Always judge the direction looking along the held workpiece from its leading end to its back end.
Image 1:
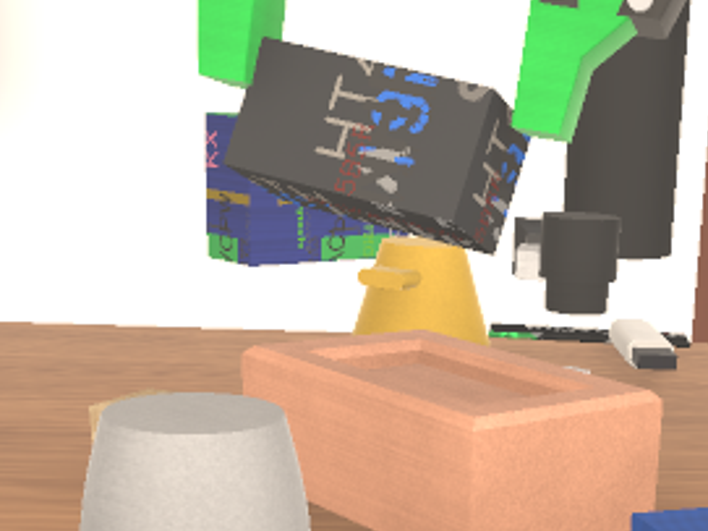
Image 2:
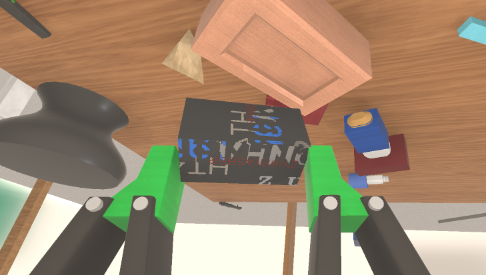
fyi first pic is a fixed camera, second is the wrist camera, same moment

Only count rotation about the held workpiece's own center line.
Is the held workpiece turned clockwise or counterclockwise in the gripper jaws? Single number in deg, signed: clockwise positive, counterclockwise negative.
-11

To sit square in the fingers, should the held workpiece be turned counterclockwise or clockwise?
clockwise
